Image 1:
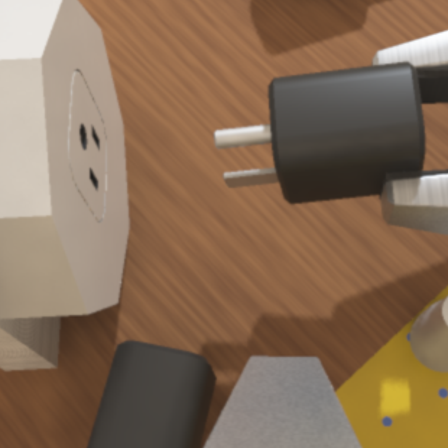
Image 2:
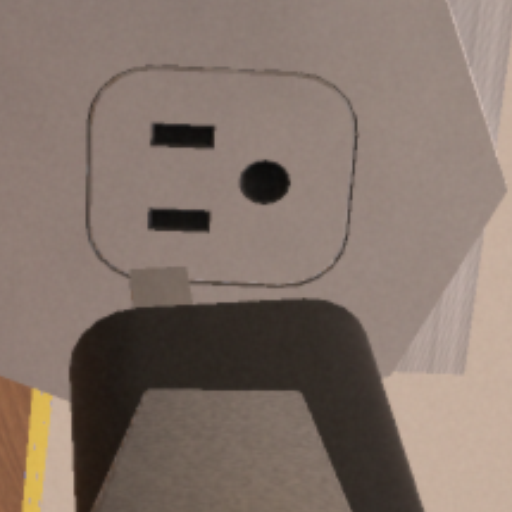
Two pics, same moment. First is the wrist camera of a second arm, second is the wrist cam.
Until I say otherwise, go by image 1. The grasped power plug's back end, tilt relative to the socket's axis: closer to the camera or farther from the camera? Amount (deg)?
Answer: 6° closer
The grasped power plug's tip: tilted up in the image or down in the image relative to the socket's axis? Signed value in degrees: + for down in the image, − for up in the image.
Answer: 4
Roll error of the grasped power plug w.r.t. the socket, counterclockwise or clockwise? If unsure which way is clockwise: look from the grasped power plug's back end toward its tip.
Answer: Counterclockwise
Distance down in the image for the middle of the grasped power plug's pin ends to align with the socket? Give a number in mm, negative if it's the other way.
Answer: -2.2
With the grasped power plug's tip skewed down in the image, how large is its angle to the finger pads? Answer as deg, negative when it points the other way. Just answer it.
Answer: 0
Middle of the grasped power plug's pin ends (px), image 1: (220, 150)
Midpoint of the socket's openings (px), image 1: (89, 148)
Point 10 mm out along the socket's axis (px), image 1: (128, 146)
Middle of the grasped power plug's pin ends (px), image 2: (203, 316)
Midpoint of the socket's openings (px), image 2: (219, 180)
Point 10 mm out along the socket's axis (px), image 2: (219, 219)
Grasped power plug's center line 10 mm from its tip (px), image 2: (213, 370)
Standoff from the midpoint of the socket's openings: 34.0 mm
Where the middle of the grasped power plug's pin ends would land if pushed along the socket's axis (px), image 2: (208, 169)
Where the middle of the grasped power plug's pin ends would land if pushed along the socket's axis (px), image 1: (91, 157)
